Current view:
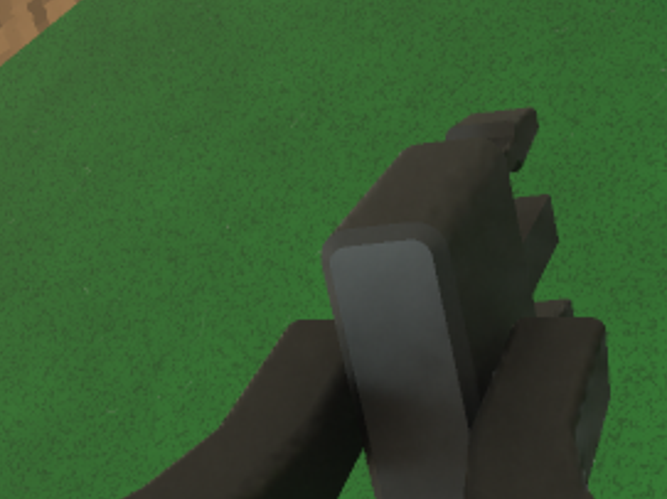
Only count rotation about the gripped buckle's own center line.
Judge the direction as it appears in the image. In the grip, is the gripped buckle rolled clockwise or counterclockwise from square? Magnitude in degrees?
7° counterclockwise

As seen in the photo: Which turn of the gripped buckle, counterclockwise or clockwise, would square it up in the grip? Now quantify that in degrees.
7° clockwise

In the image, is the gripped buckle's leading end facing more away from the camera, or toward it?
Away

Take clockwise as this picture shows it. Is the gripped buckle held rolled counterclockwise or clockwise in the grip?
Counterclockwise
